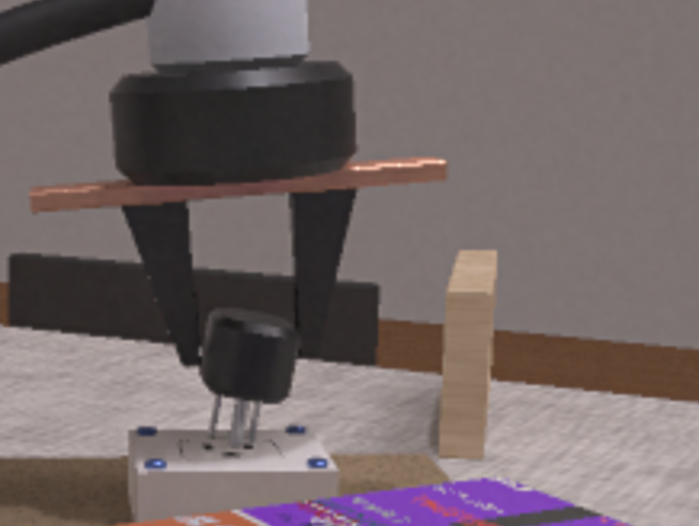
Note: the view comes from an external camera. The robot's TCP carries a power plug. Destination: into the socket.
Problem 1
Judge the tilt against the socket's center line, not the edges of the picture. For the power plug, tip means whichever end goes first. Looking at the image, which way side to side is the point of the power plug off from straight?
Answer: Left
